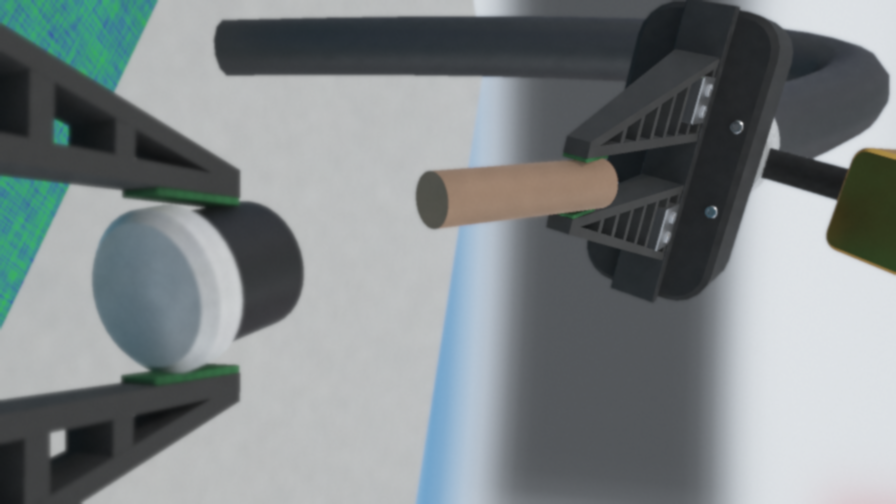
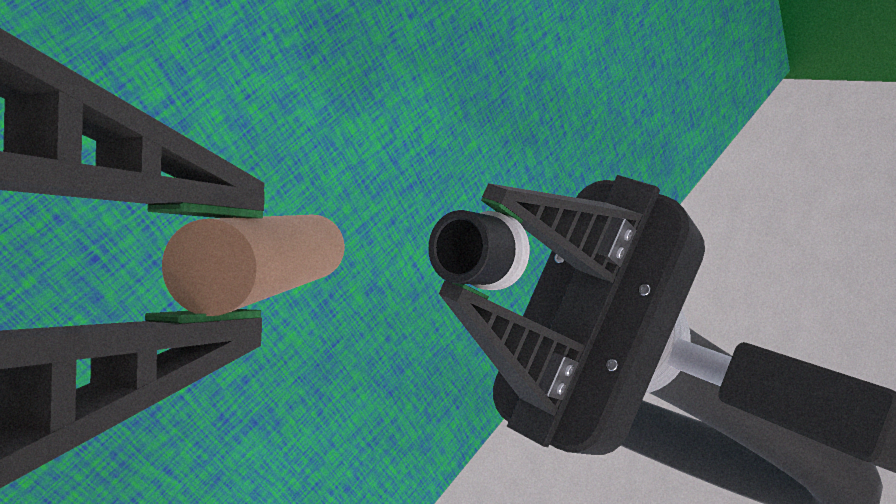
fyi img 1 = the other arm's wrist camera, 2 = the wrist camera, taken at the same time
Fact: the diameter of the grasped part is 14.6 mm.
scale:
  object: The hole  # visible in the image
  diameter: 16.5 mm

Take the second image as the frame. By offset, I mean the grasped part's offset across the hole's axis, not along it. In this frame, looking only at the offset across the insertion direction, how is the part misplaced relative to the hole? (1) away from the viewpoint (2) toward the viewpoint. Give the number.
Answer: 2
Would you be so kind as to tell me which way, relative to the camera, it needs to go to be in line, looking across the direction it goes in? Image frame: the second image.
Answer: Away from the camera
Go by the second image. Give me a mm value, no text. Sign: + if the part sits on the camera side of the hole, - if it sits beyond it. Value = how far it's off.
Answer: 2.6
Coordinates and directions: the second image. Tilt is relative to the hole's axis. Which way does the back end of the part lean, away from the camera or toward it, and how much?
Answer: Toward the camera, 29.3 degrees.
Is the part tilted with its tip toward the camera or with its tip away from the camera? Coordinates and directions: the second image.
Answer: It's tilted 29.3° with its tip away from the camera.
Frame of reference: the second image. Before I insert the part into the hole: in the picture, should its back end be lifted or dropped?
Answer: Lifted
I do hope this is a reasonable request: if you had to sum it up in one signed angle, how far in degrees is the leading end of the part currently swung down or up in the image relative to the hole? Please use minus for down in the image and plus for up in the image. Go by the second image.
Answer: +4.0°
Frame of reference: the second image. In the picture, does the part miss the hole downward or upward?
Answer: It misses downward in the picture.
